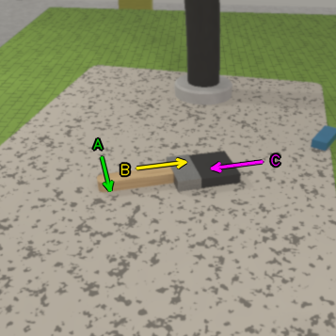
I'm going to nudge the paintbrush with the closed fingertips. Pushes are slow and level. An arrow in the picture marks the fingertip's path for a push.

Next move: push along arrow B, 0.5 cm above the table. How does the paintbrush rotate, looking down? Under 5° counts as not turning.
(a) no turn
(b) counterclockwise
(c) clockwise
c
